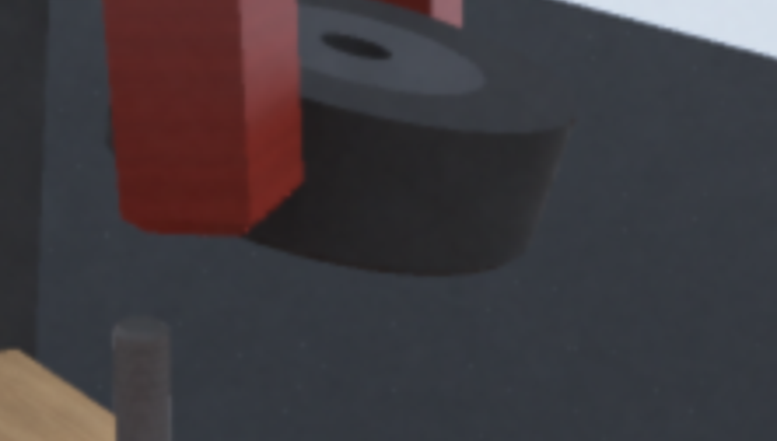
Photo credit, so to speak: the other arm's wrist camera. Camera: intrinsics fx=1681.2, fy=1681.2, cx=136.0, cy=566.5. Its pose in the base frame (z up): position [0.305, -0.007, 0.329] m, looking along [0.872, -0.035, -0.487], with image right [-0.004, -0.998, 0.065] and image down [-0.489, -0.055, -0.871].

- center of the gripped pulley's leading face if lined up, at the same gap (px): [138, 194]
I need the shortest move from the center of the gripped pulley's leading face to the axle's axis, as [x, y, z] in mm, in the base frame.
[-2.4, 18.8, -1.6]
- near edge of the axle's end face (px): [140, 332]
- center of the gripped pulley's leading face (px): [317, 183]
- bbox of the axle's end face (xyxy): [119, 316, 163, 332]
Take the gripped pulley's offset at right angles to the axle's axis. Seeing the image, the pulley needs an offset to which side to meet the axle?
The left
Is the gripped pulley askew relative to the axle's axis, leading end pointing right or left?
left
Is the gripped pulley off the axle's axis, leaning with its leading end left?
yes
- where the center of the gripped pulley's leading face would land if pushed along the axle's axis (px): [312, 313]
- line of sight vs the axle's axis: 68°
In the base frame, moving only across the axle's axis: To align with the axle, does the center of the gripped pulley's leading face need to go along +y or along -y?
+y
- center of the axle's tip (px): [141, 324]
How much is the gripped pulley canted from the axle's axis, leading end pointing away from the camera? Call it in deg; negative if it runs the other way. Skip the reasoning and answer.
2
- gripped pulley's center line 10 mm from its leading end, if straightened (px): [321, 88]
